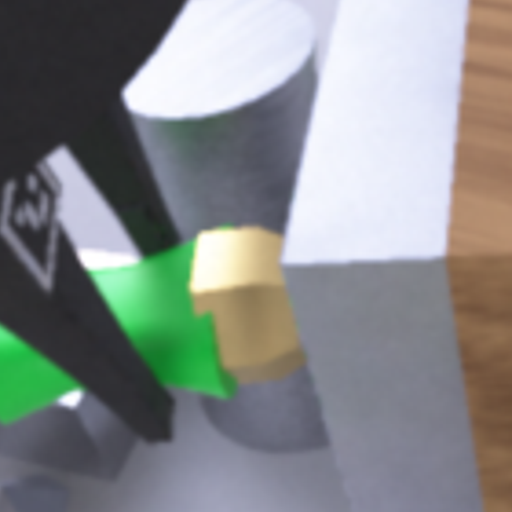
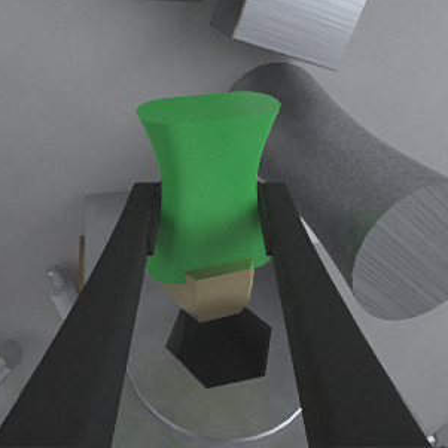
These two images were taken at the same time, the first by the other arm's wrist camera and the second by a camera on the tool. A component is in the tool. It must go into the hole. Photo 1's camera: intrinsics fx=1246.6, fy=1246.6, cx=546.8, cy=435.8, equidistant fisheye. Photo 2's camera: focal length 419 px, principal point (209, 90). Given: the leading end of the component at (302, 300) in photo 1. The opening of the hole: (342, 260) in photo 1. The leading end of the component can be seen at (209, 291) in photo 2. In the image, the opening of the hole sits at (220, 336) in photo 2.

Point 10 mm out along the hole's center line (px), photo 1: (285, 263)
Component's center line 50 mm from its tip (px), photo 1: (36, 334)
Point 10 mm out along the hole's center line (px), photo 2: (223, 307)
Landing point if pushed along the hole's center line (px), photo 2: (207, 314)
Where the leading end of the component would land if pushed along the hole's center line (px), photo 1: (349, 298)
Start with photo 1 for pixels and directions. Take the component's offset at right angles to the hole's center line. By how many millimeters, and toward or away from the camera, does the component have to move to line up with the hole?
4 mm toward the camera.
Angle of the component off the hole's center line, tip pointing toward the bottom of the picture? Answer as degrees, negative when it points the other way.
-4
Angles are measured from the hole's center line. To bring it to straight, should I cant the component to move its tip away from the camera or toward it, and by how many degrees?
Tip toward the camera, 3°
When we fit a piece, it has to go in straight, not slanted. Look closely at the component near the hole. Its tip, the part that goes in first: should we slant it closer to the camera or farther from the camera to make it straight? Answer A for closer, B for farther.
A
